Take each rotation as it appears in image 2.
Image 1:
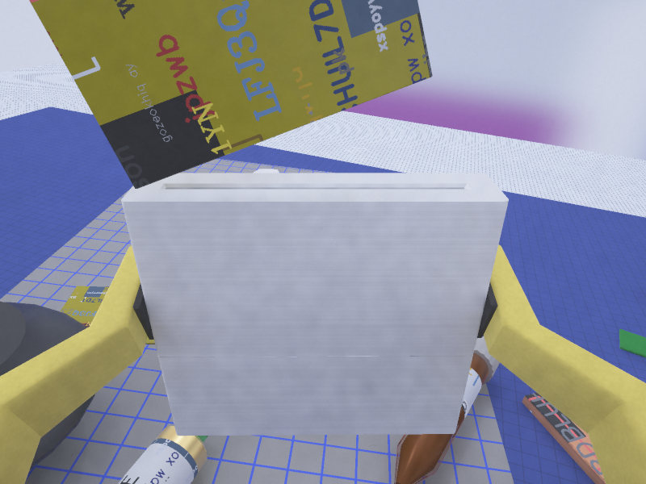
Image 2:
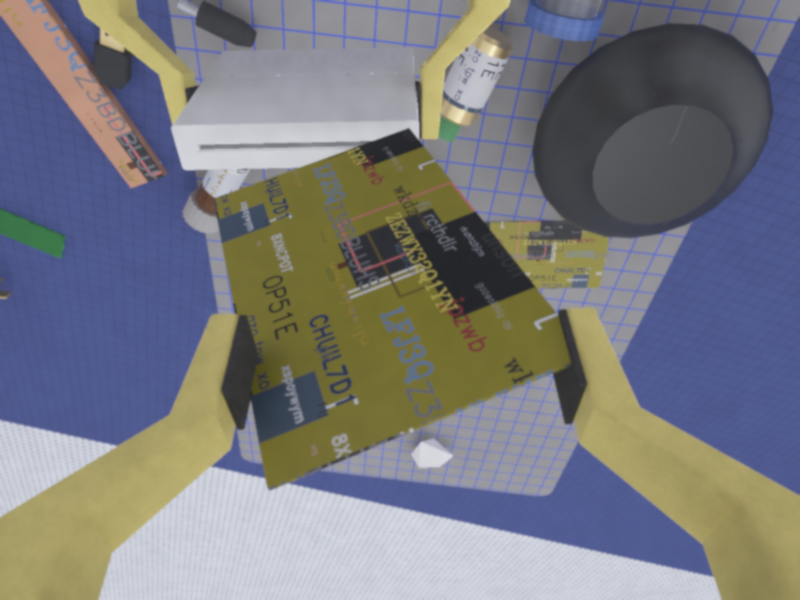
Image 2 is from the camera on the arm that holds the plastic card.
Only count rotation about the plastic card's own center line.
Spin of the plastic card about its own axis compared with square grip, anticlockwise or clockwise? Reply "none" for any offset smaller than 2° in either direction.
Anticlockwise
